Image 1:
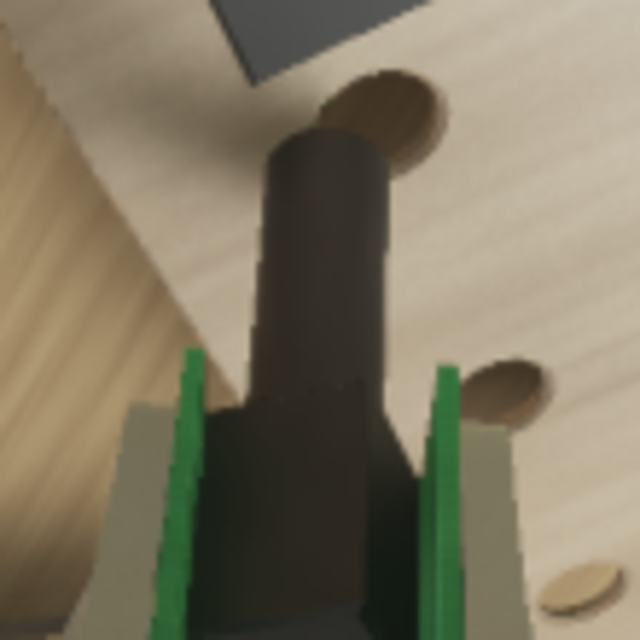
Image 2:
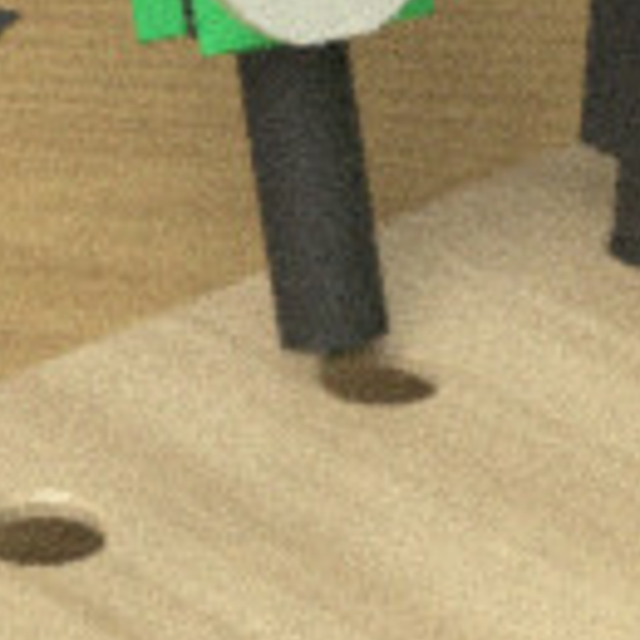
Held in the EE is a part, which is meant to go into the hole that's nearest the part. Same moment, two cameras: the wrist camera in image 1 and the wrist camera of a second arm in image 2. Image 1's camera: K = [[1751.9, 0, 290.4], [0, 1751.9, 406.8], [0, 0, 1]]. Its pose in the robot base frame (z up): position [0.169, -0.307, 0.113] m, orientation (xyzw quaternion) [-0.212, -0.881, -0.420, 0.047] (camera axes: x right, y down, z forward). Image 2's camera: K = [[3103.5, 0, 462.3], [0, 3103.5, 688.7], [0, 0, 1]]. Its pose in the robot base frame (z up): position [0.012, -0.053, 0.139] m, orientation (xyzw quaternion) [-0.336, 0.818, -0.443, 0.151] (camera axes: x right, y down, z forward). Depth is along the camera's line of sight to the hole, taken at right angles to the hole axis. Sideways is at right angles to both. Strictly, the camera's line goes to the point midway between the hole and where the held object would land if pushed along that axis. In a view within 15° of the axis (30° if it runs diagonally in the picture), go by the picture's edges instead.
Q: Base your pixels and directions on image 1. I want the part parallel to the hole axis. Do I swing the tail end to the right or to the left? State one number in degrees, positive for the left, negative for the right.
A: -18
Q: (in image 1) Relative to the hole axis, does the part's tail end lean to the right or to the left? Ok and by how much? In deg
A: Left, 18°
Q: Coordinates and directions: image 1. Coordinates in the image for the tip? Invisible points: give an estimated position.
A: (327, 173)
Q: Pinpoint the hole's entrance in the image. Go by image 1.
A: (379, 128)
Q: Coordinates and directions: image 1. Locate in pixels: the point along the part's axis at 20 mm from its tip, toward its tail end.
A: (316, 380)
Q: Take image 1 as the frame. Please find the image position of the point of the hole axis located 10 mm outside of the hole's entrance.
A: (420, 216)
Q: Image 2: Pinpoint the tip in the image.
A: (335, 337)
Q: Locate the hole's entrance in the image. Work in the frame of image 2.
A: (379, 374)
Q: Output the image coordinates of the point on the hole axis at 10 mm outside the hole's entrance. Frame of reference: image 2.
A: (384, 264)
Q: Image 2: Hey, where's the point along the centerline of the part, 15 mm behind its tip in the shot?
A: (308, 158)
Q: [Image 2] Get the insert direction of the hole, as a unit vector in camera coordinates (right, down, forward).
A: [-0.05, 0.83, 0.56]
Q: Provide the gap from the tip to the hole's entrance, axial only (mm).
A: 1.6 mm
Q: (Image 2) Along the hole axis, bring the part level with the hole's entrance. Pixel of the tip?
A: (334, 354)
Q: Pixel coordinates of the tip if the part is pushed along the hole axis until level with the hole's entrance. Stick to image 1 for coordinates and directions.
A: (321, 160)
